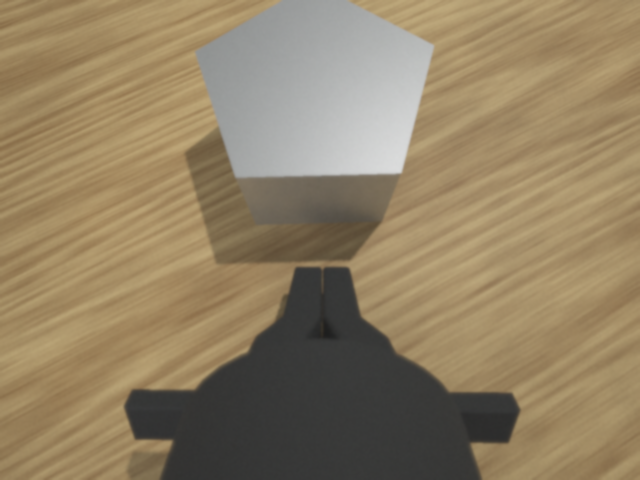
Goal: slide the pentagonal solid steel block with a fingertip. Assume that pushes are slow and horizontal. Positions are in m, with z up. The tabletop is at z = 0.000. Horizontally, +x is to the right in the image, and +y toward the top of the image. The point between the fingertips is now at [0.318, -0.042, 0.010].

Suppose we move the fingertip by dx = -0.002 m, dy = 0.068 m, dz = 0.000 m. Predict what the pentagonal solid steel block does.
It slides along with almost no turn.

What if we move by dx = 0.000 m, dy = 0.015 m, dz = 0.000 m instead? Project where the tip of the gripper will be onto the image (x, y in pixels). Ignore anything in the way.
[322, 246]
